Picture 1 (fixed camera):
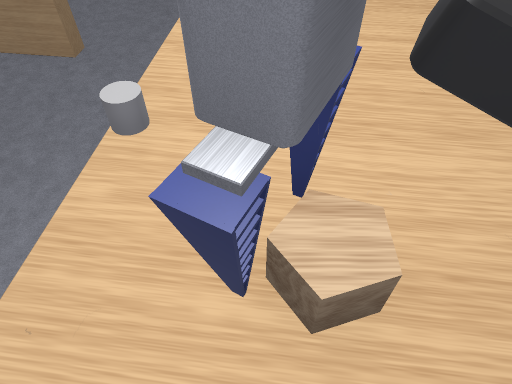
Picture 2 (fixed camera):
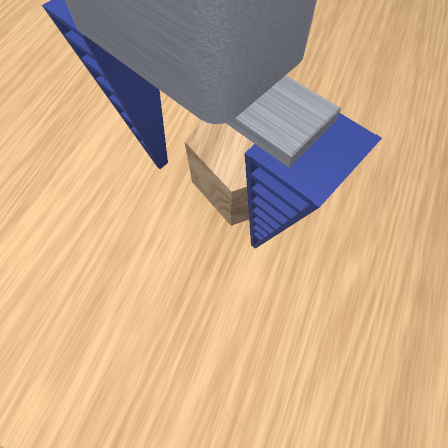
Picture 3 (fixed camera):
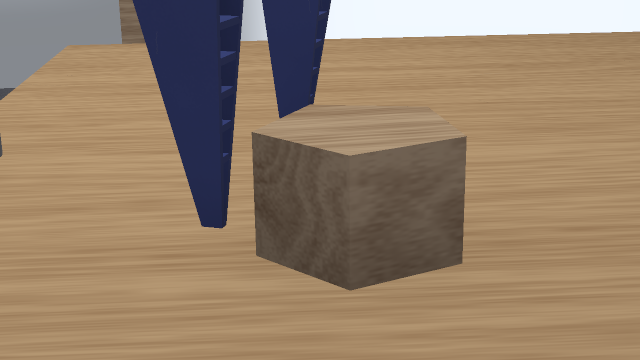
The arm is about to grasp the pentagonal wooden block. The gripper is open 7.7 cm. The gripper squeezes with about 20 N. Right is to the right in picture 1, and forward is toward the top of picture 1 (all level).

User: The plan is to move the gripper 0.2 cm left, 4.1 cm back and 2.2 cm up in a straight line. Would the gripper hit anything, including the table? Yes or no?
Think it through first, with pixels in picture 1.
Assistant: Path of the gripper's tip: [271, 238] to [272, 281]
Height above the table: 1.9 cm to 4.1 cm
After 1.6 cm, a finger hits the pentagonal wooden block at [310, 189].
Answer: Yes
